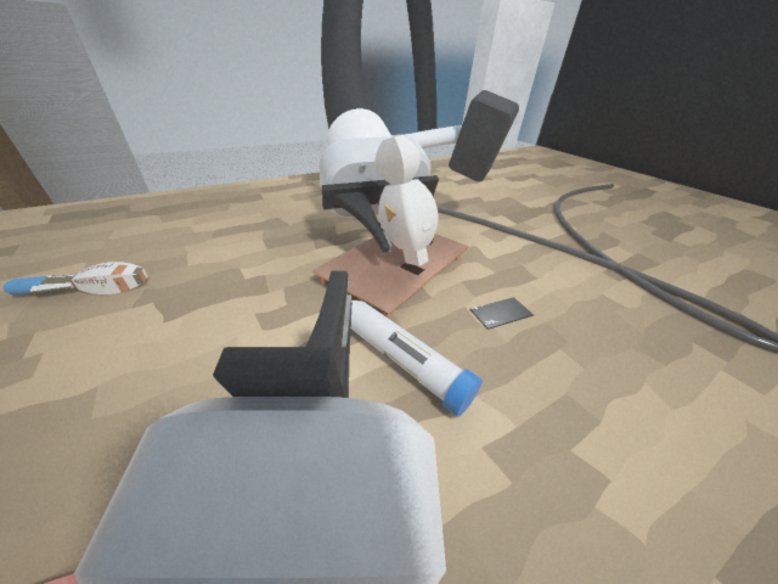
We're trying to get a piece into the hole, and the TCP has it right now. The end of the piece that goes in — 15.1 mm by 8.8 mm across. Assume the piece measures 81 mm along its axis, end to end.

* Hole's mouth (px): [412, 268]
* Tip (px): [416, 262]
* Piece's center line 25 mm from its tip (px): [410, 228]
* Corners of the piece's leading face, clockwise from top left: [406, 262], [414, 258], [428, 261], [419, 266]
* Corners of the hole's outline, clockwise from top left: [399, 267], [407, 261], [425, 269], [417, 275]
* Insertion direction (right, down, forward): [-0.04, 0.79, 0.62]
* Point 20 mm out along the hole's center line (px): [414, 244]
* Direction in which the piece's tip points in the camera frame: [0.22, 0.88, 0.42]
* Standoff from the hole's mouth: 0.67 cm
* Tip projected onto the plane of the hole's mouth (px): [416, 270]

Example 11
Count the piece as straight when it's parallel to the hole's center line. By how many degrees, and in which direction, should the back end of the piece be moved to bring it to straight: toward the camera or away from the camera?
11°, toward the camera

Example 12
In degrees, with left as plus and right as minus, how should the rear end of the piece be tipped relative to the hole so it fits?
-17°

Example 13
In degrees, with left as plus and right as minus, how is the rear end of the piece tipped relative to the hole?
+17°

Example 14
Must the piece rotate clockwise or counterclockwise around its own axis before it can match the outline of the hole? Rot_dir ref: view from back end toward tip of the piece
Counterclockwise

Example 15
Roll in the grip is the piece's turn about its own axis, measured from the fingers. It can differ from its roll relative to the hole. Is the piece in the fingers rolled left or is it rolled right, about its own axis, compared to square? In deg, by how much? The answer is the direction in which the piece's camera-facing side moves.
15° right
